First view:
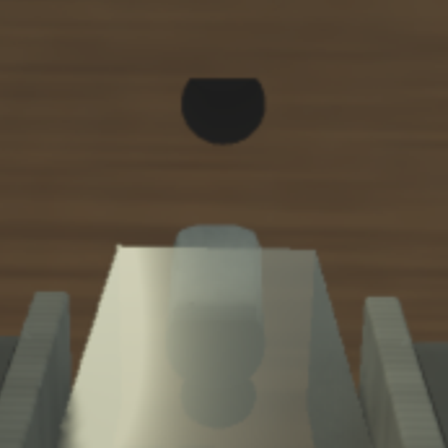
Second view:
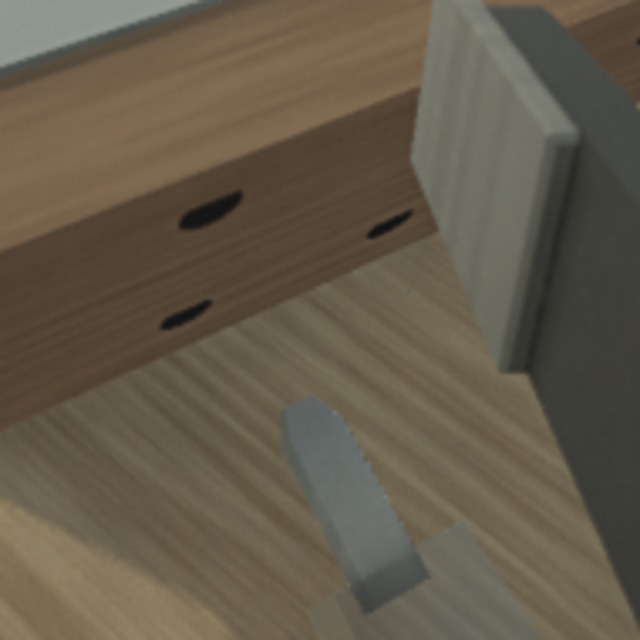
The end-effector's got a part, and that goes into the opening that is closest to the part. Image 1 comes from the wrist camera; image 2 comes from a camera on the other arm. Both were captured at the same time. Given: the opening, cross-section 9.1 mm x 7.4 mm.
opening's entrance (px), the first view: x=223, y=104
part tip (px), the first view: x=216, y=237
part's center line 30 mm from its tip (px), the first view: x=214, y=403
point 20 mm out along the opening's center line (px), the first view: x=222, y=172
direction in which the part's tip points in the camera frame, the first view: [0.01, -0.51, 0.86]
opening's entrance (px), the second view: x=211, y=210
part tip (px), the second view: x=296, y=404
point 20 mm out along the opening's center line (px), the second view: x=291, y=358
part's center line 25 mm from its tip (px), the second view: x=419, y=636
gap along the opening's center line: 0.0238 m
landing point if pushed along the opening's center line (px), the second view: x=203, y=228
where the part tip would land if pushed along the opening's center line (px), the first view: x=218, y=148
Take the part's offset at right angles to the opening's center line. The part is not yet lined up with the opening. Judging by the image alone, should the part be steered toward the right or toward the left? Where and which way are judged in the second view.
Toward the right
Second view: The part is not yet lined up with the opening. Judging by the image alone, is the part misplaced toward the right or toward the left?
Toward the left
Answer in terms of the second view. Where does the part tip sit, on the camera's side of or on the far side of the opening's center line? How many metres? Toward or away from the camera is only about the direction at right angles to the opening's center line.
far side, 0.0045 m
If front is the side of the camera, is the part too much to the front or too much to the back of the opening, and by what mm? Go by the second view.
Too much to the back, 4.5 mm.
